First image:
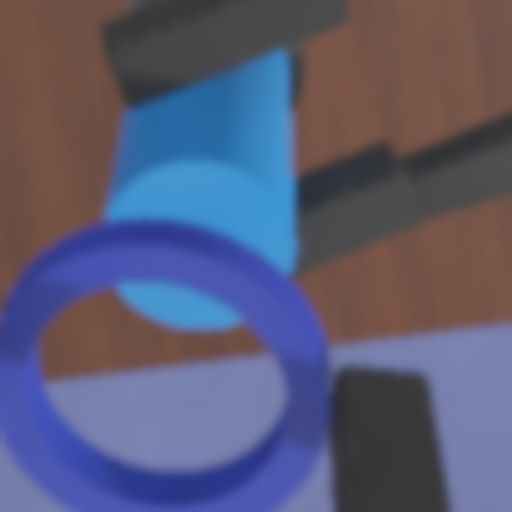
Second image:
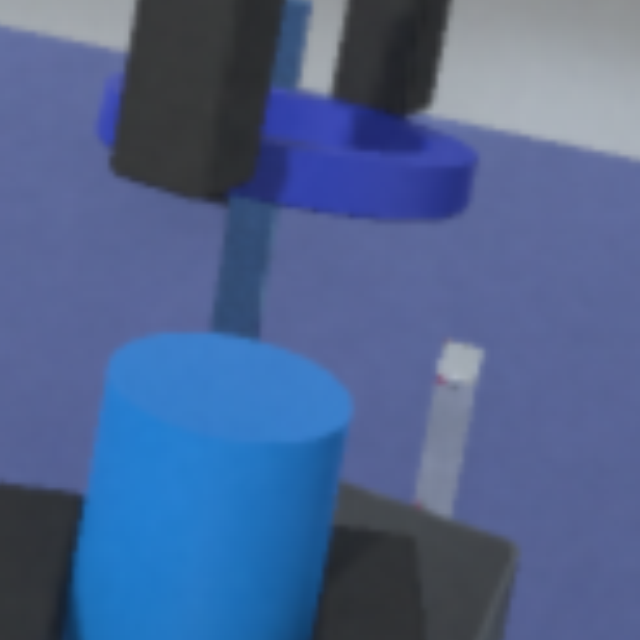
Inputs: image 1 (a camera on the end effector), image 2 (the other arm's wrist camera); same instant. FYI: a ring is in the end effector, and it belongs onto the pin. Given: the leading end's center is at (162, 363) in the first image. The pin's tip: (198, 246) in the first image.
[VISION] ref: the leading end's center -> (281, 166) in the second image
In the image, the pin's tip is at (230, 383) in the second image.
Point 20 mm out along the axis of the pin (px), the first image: (188, 387)
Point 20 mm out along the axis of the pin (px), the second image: (273, 140)
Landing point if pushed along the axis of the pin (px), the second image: (244, 374)
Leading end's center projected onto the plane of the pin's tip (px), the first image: (174, 243)
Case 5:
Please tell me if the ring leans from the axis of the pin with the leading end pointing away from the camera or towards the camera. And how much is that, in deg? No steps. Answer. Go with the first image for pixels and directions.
0°
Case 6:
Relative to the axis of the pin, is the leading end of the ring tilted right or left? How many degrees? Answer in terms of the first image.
4° right
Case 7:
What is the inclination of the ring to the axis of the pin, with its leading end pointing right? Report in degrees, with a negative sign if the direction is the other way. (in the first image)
4
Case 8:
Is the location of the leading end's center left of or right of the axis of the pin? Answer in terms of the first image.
Left
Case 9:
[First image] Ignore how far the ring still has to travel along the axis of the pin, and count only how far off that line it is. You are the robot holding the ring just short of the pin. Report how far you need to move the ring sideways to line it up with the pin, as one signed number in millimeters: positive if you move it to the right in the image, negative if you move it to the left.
+2.4 mm
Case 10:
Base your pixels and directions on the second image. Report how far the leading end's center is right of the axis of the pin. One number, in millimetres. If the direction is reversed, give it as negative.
1.0
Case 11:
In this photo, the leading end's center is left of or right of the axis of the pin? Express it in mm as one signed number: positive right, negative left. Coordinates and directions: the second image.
1.0
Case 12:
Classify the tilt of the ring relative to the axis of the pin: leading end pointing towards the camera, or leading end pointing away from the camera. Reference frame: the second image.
Towards
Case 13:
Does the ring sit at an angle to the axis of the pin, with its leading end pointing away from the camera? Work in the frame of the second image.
No
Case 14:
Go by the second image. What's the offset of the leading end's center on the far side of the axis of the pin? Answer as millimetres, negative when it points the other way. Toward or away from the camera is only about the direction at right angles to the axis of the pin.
2.2
